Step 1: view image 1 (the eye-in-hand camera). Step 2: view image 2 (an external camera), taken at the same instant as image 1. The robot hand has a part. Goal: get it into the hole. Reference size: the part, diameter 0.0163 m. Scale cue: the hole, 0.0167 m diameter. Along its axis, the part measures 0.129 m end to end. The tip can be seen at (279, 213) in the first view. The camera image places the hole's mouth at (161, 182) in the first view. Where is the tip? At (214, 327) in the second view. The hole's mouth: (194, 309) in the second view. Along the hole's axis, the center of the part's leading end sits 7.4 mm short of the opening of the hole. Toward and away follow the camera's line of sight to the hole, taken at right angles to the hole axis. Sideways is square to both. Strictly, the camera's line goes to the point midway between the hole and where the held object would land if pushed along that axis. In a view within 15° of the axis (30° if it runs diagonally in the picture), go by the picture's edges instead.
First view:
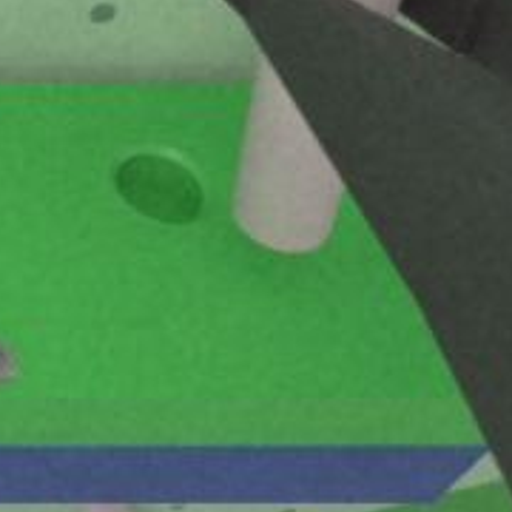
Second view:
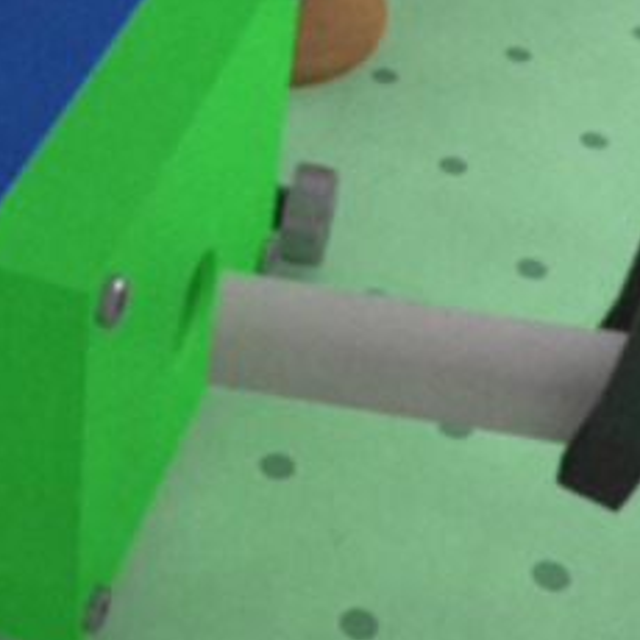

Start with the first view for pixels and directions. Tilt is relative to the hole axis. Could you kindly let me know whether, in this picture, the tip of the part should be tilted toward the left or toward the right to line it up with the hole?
The tip should be tilted toward the left.
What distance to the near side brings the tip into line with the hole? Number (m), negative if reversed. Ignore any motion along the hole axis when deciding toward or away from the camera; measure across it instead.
0.000
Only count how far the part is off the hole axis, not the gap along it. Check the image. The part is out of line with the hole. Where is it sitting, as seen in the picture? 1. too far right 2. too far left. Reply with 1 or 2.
1
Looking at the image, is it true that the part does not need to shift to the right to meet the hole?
Yes
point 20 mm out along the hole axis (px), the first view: (189, 114)
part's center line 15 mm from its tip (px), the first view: (292, 161)
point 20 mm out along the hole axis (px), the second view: (320, 345)
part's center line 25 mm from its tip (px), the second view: (391, 355)
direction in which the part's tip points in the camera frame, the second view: [-0.98, -0.14, 0.13]
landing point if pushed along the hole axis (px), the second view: (165, 312)
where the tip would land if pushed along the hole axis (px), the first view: (266, 237)
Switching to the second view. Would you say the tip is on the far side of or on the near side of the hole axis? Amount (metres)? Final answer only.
0.020 m to the near side
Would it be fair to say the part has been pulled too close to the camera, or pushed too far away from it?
pulled
